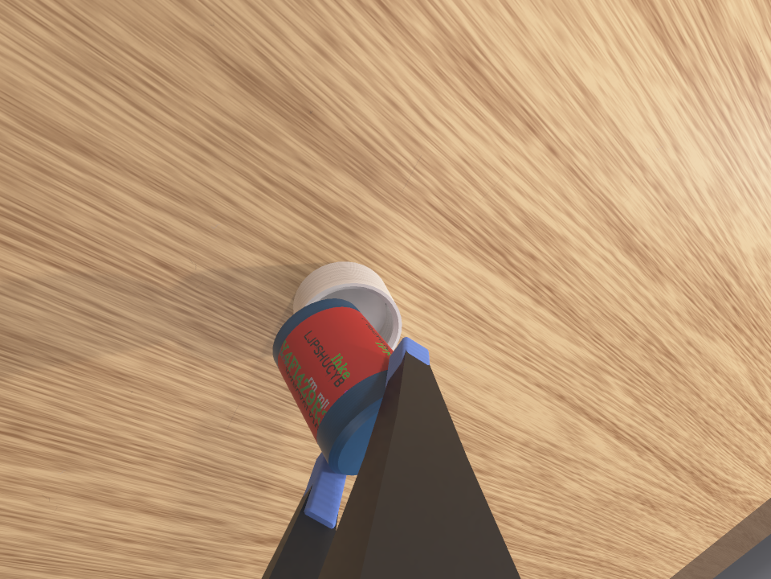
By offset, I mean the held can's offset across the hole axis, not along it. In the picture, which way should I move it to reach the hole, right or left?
right

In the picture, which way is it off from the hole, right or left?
left

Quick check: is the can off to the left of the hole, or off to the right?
It's off to the left.

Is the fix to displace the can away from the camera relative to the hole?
Yes

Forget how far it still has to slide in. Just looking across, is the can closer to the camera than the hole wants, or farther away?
closer

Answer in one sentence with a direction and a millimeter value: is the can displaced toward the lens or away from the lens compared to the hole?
It is displaced 10 mm toward the lens.

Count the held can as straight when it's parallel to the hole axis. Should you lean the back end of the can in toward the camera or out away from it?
toward

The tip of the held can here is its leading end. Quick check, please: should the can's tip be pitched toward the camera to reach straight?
No

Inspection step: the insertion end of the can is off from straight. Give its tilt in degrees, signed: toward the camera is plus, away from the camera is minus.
15°

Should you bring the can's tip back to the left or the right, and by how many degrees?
The right, 18°

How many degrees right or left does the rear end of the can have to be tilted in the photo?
18° left.

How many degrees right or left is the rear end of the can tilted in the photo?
18° right.
